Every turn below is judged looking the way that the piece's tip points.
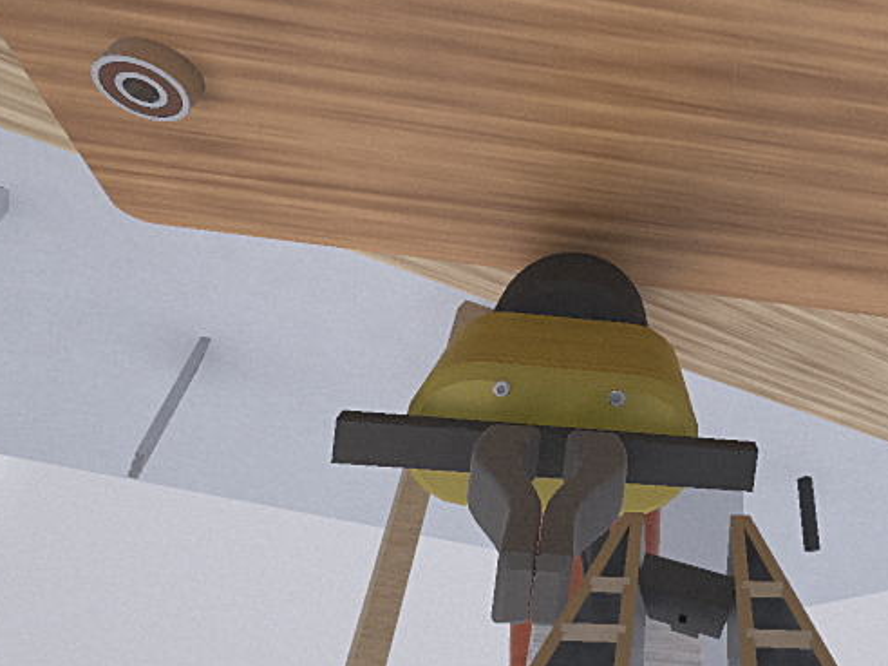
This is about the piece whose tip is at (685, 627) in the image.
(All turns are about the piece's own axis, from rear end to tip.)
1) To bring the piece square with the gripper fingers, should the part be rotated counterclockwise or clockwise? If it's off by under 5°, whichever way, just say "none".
Counterclockwise

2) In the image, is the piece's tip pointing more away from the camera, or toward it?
Away

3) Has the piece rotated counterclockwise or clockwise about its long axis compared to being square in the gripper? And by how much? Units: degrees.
12.2° clockwise
